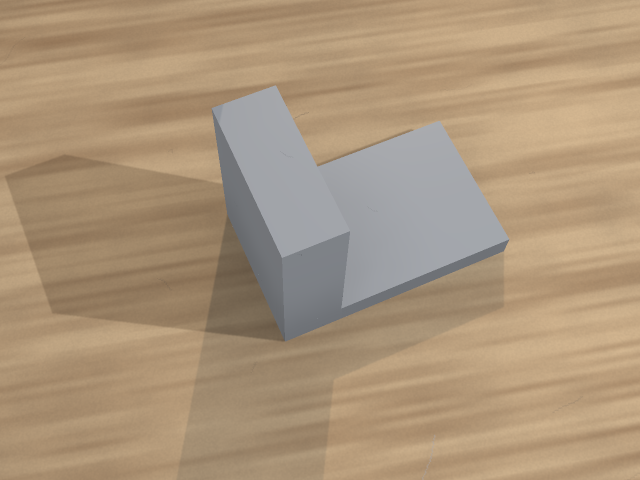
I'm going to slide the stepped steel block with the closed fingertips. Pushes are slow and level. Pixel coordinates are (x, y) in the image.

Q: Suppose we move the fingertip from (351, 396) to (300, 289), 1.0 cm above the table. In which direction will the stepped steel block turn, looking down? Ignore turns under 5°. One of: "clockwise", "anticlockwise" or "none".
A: clockwise
